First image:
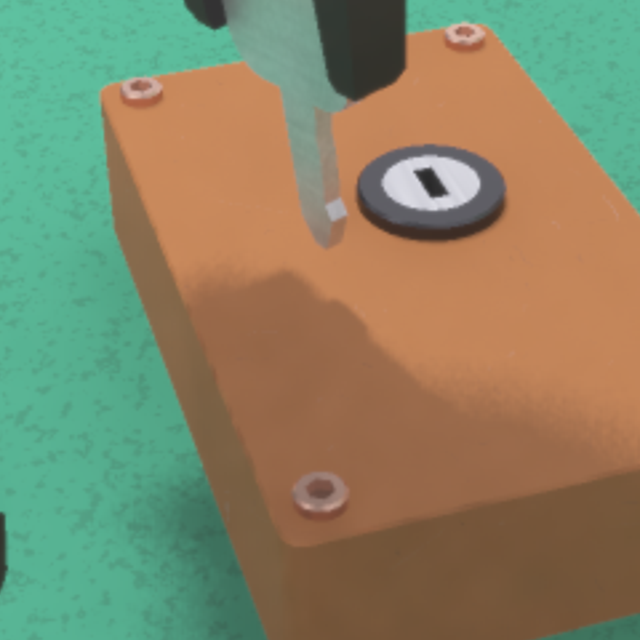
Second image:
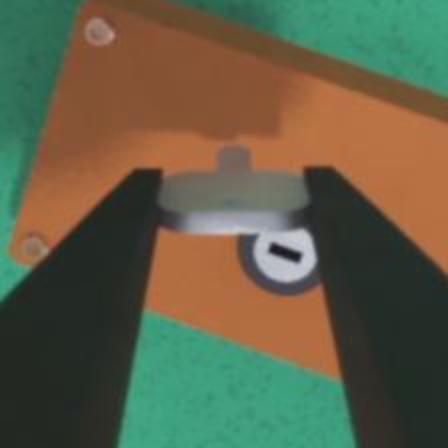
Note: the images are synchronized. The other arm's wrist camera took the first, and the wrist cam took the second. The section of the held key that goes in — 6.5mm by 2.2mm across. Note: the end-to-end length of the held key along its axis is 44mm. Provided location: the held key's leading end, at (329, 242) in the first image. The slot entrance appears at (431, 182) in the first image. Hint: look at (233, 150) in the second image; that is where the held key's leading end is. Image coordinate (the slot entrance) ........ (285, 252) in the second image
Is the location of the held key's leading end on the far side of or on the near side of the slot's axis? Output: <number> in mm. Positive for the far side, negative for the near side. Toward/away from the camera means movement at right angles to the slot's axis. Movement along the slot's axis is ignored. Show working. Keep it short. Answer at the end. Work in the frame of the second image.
The second image: tip at (233, 150), slot at (285, 252)
The first image: tip at (329, 242), slot at (431, 182)
Let g be the gap along the axis, d the offset away from the second image's camera, and s the offset to the right in the second image
s ≈ -14.7 mm
In the second image it looks -17.2 mm out along the axis: 0.41 g + 0.91 d + 0.08 s = -17.2
In the first image it looks -7.3 mm out along the axis: 0.83 g + 0.25 d + 0.5 s = -7.3
Solving: g = 6.2 mm, d = -20.4 mm
=> -20.4
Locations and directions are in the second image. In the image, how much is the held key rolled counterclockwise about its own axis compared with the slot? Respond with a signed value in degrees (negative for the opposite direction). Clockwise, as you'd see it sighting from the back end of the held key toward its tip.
19
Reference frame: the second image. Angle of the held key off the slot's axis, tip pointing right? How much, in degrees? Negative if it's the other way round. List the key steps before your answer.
Tip at (233, 150)
30 mm back along its center line: (233, 196)
If it were straight, that would be at (211, 207)
The difference has a component of 18.6 px right
At about 6.21 px/mm, that's 18.6 / 6.21 = 3.0 mm
Its back end leans asin(3.0 / 30) = 6° that way, so its tip points left
=> -6
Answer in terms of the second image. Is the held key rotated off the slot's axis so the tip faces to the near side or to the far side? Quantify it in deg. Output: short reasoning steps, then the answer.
If it were straight, the held key would be seen about 19° from end-on
It's seen about 14° from end-on
Its back end leans 19 - 14 = 5° to the near side, so its tip points to the far side
=> Far side, 5°
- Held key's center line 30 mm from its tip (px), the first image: (290, 9)
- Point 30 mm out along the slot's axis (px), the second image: (274, 324)
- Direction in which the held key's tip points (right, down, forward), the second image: [0.01, -0.14, 0.99]
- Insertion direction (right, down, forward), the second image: [0.12, -0.21, 0.97]
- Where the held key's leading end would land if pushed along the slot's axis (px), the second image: (236, 140)
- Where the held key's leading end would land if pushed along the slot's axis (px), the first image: (330, 284)
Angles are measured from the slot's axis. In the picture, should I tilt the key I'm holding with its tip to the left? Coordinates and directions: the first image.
Yes
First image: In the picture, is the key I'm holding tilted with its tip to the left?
No
